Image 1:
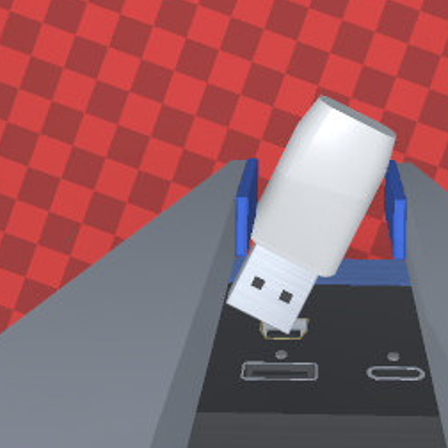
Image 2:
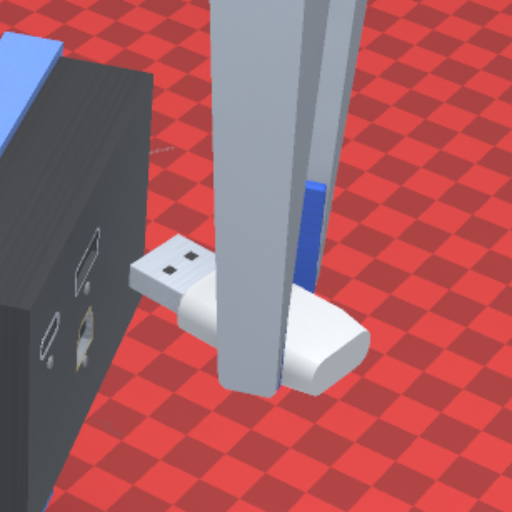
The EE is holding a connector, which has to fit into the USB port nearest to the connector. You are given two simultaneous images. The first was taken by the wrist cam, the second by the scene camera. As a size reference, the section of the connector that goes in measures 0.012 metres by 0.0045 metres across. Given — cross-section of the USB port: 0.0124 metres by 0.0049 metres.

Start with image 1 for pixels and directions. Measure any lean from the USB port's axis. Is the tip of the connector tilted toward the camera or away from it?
away
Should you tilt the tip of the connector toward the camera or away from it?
toward
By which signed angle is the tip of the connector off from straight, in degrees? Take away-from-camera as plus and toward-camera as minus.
+2°
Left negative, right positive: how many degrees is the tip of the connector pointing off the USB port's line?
-26°
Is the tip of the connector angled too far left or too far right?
Too far left
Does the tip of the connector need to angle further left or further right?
Further right
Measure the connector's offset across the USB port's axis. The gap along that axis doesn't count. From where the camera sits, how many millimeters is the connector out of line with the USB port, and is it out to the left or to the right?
3.9 mm, to the left
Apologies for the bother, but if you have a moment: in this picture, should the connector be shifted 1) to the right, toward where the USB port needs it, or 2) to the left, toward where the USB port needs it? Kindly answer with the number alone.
1
